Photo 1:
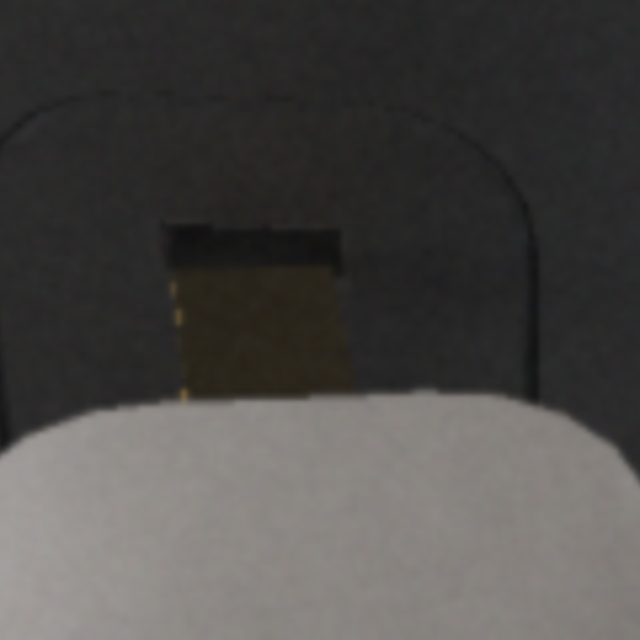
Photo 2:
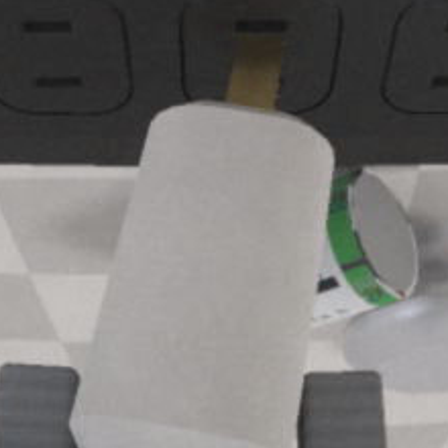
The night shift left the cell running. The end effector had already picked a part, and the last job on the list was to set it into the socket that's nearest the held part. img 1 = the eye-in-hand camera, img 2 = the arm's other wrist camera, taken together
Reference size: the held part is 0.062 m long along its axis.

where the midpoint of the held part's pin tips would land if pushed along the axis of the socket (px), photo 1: [259, 372]
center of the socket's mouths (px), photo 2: [259, 57]
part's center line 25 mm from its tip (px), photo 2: [231, 213]
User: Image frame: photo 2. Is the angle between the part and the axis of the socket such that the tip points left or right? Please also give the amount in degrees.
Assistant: 10° right
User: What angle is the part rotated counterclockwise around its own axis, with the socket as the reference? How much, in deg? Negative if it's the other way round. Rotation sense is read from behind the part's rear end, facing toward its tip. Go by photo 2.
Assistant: -2
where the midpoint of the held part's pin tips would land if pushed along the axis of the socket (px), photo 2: [259, 57]
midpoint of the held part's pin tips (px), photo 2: [259, 65]
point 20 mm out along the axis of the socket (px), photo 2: [263, 172]
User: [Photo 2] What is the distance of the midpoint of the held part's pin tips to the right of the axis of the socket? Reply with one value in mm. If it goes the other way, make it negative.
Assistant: 0.0
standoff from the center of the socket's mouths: 1.6 mm
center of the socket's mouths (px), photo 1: [259, 371]
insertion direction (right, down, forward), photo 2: [0.02, -0.76, 0.65]
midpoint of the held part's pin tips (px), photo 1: [255, 393]
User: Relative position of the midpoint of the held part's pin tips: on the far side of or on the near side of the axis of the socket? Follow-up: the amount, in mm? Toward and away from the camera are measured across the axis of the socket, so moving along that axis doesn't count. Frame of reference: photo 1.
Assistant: 0.0 mm
